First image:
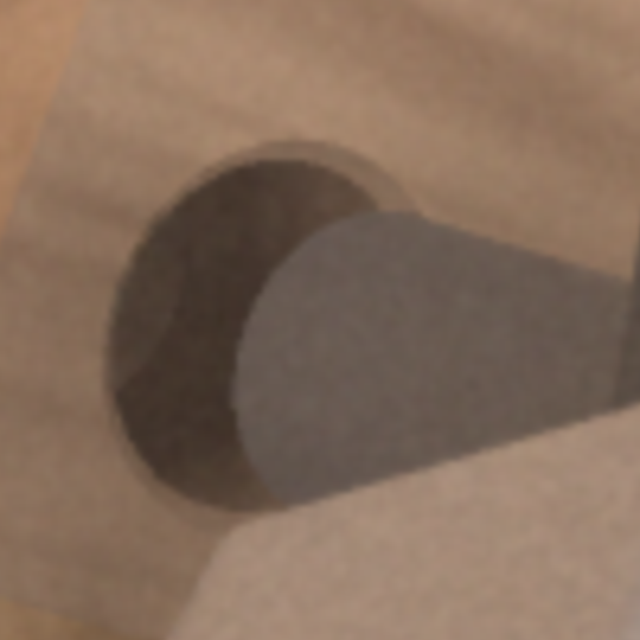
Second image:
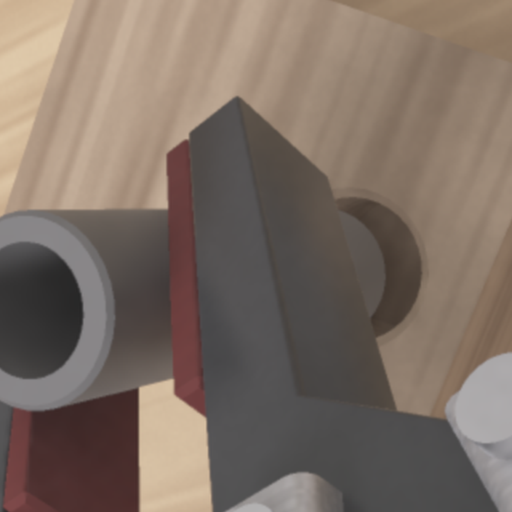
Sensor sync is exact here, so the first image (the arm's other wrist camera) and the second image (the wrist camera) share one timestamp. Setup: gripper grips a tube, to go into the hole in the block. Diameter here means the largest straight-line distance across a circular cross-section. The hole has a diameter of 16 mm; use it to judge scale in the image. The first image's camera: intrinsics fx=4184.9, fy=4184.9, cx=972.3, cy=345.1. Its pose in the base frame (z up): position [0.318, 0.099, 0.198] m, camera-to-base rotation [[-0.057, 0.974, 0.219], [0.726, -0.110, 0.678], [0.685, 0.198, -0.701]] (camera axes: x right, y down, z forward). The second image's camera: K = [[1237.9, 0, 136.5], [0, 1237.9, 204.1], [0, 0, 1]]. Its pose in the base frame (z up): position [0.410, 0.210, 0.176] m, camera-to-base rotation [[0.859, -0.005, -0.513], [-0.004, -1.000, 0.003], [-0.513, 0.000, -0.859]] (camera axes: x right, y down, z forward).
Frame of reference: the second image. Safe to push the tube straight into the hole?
Yes. It's lined up and straight, so push it straight in.
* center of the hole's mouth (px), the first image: (279, 340)
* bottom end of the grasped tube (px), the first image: (369, 368)
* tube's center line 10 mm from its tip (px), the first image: (510, 417)
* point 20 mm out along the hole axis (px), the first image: (557, 437)
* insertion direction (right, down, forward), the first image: [-0.68, -0.20, 0.70]
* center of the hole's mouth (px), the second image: (348, 269)
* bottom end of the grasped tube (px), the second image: (322, 273)
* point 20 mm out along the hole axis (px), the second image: (272, 278)
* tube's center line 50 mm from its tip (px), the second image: (51, 307)
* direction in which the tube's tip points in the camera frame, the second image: [0.51, 0.00, 0.86]
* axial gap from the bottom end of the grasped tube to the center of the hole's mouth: 7 mm
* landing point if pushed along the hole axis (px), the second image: (346, 270)
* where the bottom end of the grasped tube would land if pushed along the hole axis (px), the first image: (277, 337)
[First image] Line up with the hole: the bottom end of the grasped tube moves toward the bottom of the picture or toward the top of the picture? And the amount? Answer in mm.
0 mm
